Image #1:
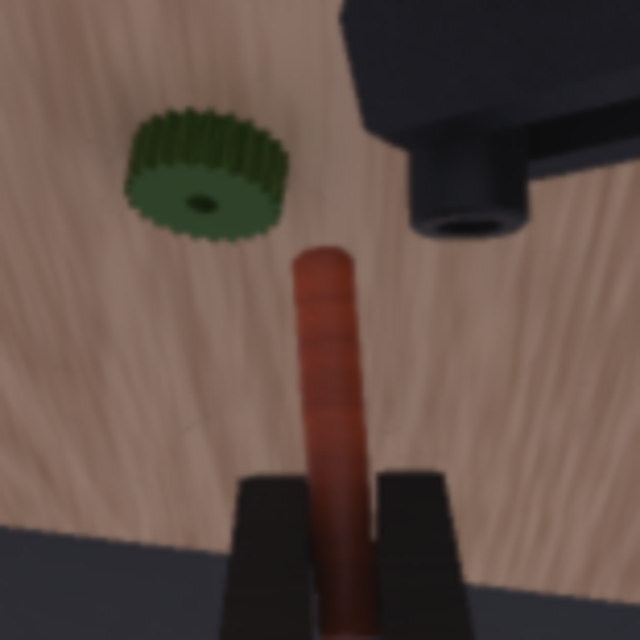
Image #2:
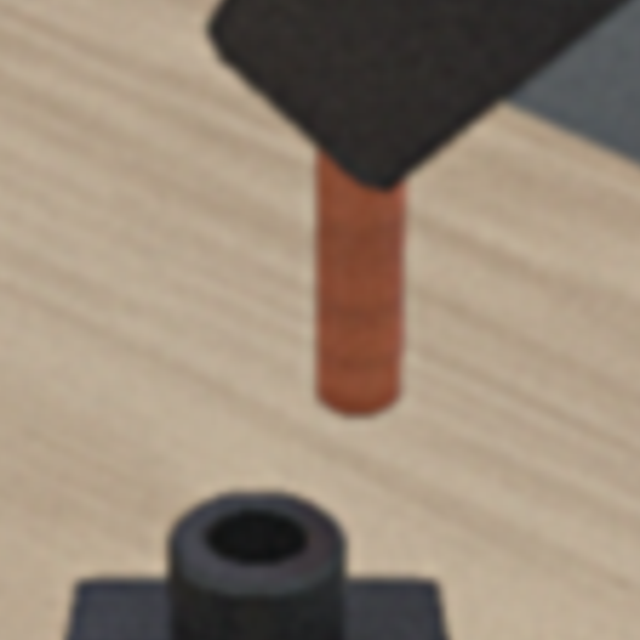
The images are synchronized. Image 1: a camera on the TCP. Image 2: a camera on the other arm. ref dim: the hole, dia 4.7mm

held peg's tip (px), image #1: [322, 251]
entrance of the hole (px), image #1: [469, 228]
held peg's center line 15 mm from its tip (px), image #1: [337, 467]
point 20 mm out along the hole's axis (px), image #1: [478, 516]
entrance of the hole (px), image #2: [257, 535]
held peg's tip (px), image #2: [358, 401]
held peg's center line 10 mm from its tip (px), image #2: [360, 224]
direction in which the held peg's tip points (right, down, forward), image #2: [0.01, 0.77, 0.64]
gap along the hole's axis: 0.15 cm
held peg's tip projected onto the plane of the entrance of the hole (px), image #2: [357, 428]
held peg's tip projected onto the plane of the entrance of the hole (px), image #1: [321, 229]

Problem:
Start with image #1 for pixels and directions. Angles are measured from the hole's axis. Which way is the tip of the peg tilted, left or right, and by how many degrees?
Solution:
Left, 2 degrees

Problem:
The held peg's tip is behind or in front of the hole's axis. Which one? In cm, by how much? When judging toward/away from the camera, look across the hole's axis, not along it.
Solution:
0.12 cm in front

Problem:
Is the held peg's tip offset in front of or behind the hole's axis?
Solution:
in front
